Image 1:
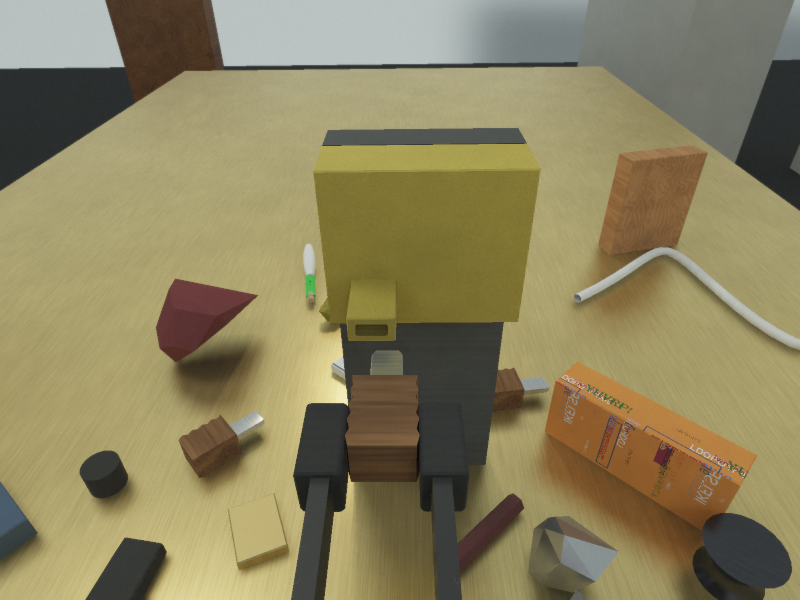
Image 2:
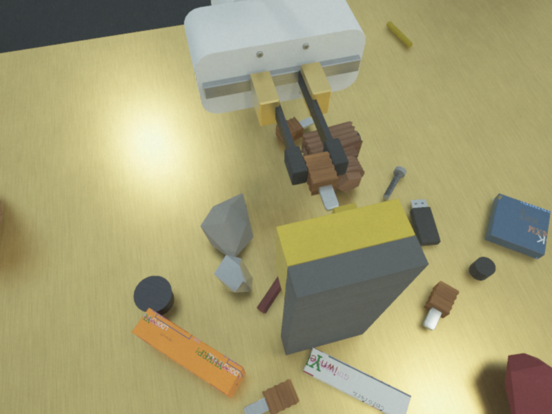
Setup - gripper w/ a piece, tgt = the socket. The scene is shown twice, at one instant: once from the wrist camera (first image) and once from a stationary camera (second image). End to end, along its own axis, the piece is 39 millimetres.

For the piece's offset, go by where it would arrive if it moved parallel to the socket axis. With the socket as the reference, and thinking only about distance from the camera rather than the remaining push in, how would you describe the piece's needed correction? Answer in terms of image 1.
Closer to the camera
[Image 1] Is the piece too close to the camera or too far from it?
Too far
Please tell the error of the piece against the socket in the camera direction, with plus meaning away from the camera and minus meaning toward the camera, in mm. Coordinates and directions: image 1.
+5.6 mm
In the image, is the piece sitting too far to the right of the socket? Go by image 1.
Yes
